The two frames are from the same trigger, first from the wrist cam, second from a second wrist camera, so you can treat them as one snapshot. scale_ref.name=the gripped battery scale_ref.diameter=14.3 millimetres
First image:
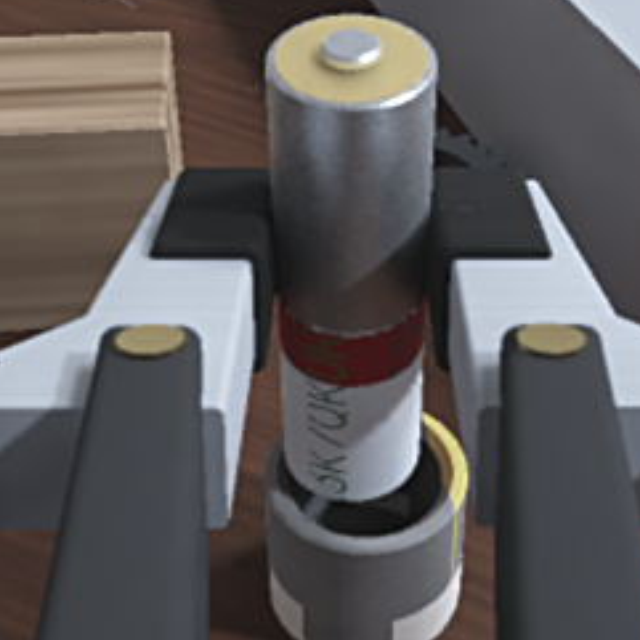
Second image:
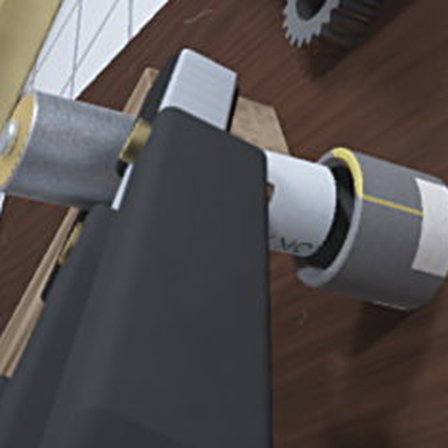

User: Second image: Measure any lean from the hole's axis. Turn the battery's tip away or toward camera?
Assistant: toward
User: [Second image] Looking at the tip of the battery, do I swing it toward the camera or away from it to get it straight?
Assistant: Toward
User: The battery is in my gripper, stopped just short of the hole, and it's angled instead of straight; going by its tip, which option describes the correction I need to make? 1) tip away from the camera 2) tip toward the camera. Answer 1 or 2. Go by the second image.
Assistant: 2
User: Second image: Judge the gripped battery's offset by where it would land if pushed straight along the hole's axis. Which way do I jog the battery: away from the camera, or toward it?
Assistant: toward
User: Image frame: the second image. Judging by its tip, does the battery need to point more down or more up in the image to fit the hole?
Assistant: down
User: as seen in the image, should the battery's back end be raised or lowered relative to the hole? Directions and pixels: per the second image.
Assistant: it should be raised.
